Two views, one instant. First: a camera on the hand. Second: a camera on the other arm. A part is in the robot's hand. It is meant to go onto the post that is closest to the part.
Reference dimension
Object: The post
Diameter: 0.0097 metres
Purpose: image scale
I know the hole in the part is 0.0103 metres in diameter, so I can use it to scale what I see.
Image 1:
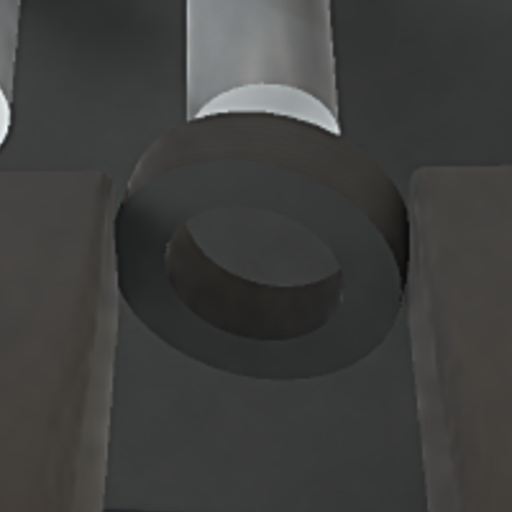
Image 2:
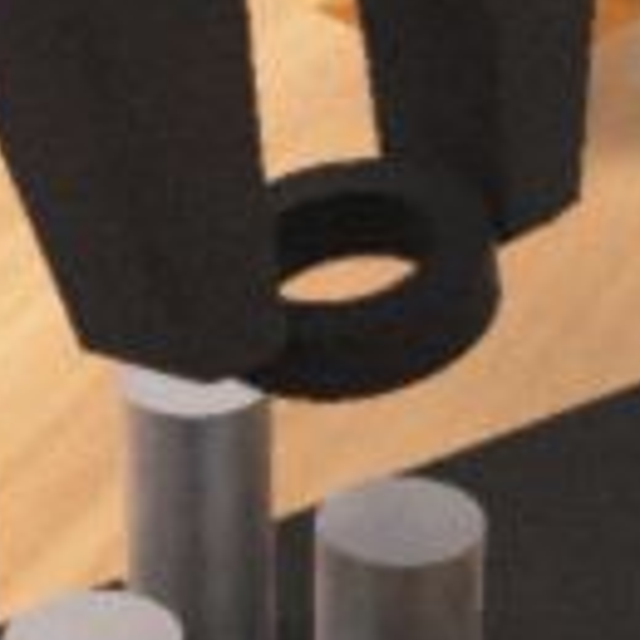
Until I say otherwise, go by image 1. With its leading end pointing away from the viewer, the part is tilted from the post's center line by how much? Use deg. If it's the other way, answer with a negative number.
1

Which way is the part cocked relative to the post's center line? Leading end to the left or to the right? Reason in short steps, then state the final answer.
Leading end at (270, 221)
10 mm back along its center line: (233, 342)
If it were straight, that would be at (275, 346)
The difference has a component of 41.4 px to the left
At about 18.34 px/mm, that's 41.4 / 18.34 = 2.3 mm
Its tail end leans asin(2.3 / 10) = 13° that way, so its leading end points to the right
Answer: Right

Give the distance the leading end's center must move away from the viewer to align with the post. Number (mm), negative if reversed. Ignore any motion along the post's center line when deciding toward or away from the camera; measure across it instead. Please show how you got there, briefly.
Image 1: leading end at (270, 221), post at (263, 142)
Image 2: leading end at (352, 311), post at (400, 520)
Let g be the gap along the axis, d the offset away from image 1's camera, and s the offset to the right in image 1
s ≈ 0.2 mm
In image 1 it looks 4.6 mm out along the axis: 0.65 g + 0.76 d = 4.6
In image 2 it looks 11.6 mm out along the axis: 0.85 g - 0.35 d + 0.39 s = 11.6
Solving: g = 11.9 mm, d = -4.1 mm
Answer: 4.1

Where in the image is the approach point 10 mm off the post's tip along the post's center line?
(268, 252)

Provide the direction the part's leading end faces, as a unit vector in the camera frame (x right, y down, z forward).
[0.18, -0.67, 0.72]

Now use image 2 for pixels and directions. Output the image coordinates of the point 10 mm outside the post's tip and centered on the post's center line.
(404, 366)

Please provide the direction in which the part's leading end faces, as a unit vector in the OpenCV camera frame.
[0.18, 0.76, 0.63]

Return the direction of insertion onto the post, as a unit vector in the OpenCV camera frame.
[0.00, 0.86, 0.52]

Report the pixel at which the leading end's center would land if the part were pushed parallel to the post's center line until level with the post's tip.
(349, 492)

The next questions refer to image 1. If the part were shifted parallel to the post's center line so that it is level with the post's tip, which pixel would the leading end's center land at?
(264, 91)
